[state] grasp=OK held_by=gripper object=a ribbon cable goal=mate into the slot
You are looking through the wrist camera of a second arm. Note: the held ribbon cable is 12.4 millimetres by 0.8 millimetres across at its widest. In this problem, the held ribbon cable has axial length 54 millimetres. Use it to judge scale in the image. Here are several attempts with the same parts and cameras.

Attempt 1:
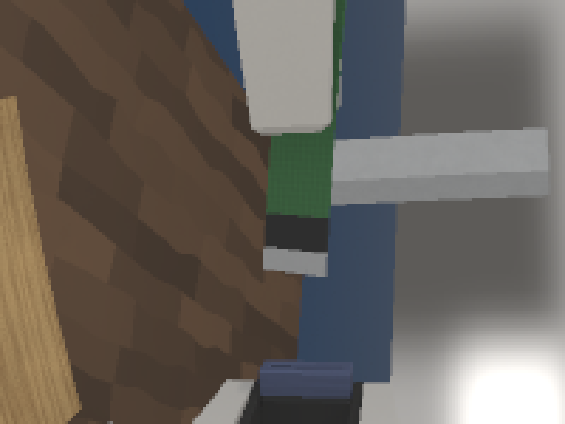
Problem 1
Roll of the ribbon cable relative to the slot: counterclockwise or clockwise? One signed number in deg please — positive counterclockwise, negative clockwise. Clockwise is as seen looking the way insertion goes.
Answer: -23
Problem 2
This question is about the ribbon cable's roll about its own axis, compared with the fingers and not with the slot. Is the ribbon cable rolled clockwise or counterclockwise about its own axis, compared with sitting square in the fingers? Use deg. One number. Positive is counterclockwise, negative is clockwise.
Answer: -24
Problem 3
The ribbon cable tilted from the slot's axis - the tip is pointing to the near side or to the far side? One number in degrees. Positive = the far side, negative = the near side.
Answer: -8

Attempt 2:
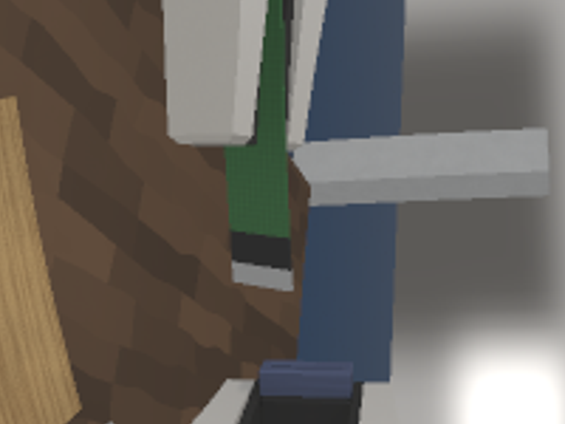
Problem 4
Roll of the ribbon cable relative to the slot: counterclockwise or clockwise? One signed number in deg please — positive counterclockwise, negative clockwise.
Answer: -22
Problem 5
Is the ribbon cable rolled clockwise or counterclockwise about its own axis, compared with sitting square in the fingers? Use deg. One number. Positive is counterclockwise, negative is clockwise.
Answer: +1
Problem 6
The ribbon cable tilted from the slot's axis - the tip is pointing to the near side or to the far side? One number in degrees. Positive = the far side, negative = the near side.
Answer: +6

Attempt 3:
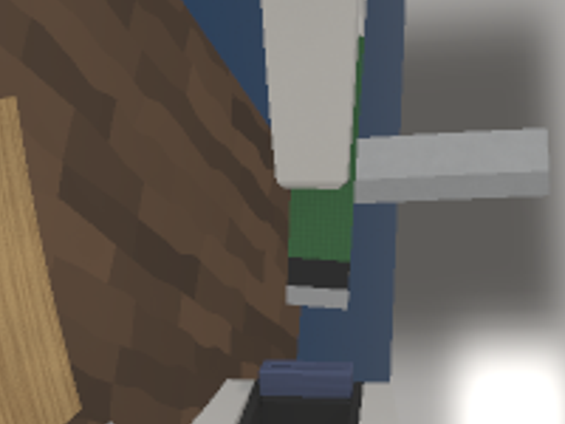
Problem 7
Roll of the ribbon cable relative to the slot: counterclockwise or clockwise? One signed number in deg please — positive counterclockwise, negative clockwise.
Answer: -1
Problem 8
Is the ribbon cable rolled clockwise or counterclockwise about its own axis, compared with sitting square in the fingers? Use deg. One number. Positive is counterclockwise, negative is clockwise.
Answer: 0
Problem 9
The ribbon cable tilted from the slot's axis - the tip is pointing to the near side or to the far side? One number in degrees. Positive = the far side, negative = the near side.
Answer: +3

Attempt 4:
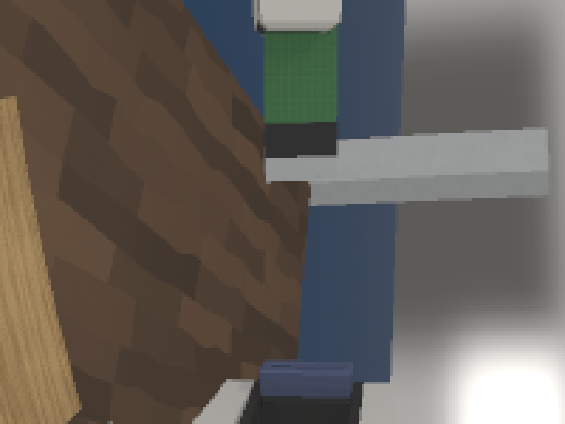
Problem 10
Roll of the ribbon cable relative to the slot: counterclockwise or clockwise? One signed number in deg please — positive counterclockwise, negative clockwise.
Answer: +15
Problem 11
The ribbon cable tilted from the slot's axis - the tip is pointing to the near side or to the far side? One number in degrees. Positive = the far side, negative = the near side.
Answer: 0

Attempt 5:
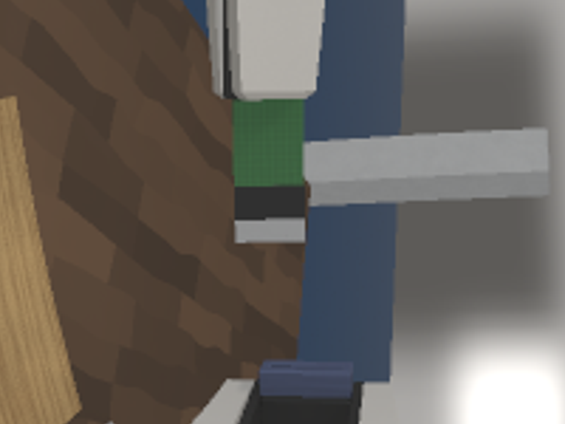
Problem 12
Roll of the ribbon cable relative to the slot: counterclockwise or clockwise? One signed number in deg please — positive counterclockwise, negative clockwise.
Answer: +9
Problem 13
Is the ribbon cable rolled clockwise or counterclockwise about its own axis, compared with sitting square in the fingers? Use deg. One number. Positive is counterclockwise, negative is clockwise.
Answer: -19
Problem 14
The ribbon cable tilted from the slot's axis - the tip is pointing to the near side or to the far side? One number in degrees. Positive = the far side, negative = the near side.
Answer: 0

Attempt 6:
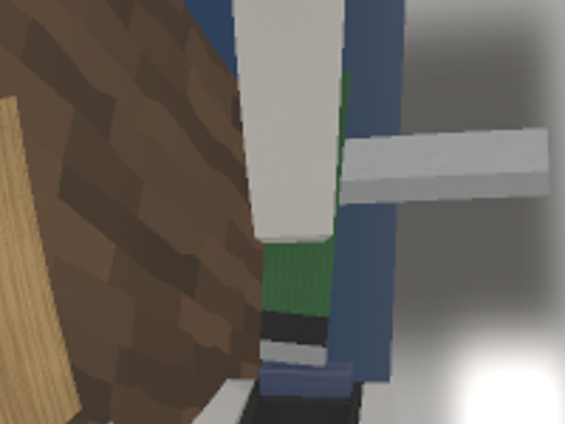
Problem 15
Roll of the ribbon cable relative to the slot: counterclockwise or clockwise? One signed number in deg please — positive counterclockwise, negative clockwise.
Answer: 0
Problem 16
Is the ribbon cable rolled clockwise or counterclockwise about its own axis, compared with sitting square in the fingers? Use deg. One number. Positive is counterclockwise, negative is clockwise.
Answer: -8
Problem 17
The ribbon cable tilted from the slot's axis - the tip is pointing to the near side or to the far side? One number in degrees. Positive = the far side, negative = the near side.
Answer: +5

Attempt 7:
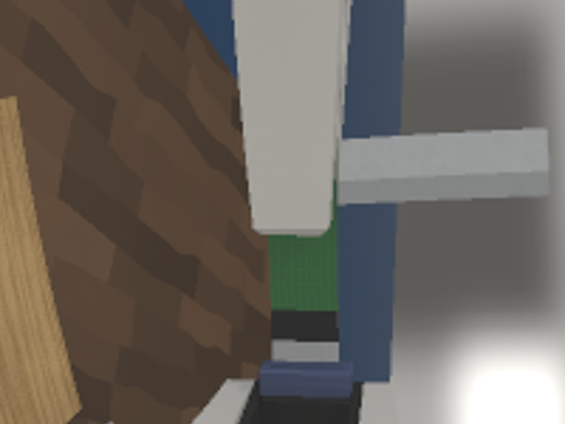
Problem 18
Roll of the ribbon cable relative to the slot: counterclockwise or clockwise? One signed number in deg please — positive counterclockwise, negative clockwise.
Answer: 0
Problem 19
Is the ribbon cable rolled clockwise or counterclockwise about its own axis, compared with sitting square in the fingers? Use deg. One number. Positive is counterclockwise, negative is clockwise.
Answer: 0
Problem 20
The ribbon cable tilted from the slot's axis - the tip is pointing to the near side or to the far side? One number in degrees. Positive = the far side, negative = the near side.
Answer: 0

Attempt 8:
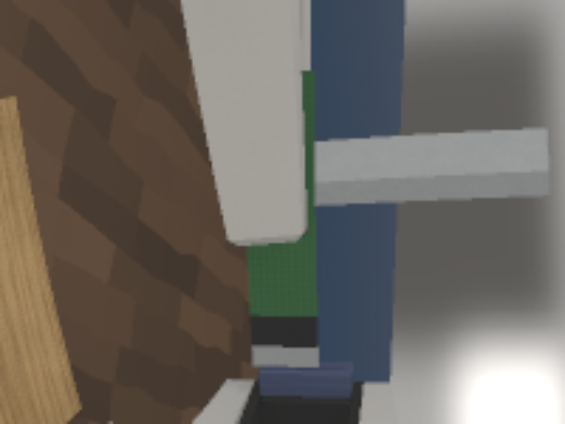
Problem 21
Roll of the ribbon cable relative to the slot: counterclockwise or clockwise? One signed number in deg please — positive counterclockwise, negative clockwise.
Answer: 0
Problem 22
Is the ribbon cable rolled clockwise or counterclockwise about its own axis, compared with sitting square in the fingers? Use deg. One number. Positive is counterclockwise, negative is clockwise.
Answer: 0
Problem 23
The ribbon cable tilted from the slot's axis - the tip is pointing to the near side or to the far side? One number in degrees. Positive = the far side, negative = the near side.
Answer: +2
